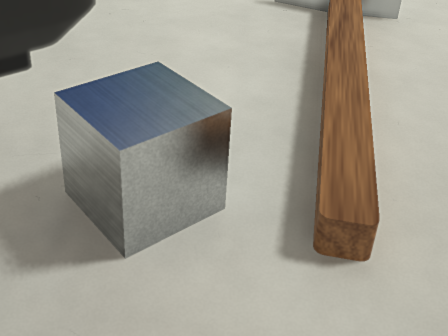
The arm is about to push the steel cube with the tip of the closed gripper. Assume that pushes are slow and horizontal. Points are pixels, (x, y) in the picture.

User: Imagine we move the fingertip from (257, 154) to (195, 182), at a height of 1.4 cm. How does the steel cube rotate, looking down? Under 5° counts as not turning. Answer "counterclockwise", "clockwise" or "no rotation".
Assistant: clockwise
